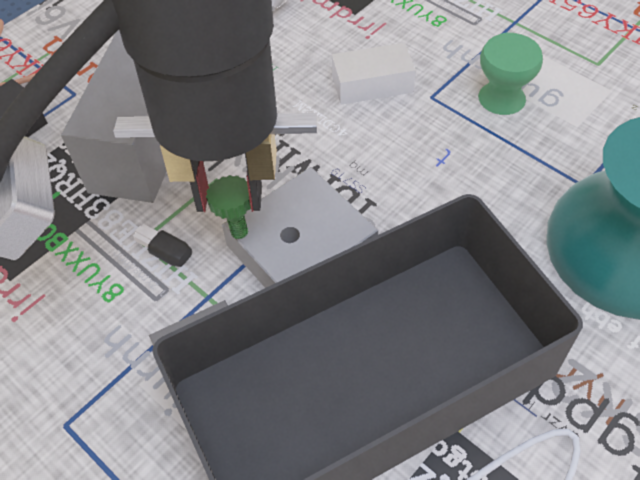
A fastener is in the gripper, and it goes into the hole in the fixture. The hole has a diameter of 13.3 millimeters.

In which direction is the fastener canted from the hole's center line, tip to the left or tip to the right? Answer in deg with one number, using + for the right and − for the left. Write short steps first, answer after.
Tip at (239,232)
30 mm back along its center line: (231,203)
If it were straight, that would be at (233,205)
The difference has a component of 1.8 px to the left
At about 1.6 px/mm, that's 1.8 / 1.6 = 1.1 mm
Its upper end leans asin(1.1 / 30) = 2° that way, so its tip points to the right
Answer: 2
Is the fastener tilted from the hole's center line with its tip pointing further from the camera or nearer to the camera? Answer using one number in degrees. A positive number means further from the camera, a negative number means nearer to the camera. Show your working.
If it were straight, the fastener would be seen about 36° from end-on
It's seen about 40° from end-on
Its upper end leans 40 - 36 = 4° further from the camera, so its tip points nearer to the camera
Answer: -4
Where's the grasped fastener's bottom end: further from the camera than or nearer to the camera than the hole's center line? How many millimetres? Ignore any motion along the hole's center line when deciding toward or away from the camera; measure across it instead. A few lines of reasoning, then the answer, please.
Tip at (239,232), hole at (290,234)
Gap along the axis ≈ 2.4 mm
Pushed straight in, it lands at (240,234)
Its miss has a component of 8.2 px further from the camera
Scale that way ≈ 1.24 px/mm
Offset = 8.2 / 1.24 = 6.6 mm
Answer: 6.6 mm further
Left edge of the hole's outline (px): (280,236)
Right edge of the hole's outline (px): (300,233)
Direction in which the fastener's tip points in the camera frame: [0.08, 0.61, 0.79]
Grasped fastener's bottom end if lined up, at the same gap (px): (289,232)
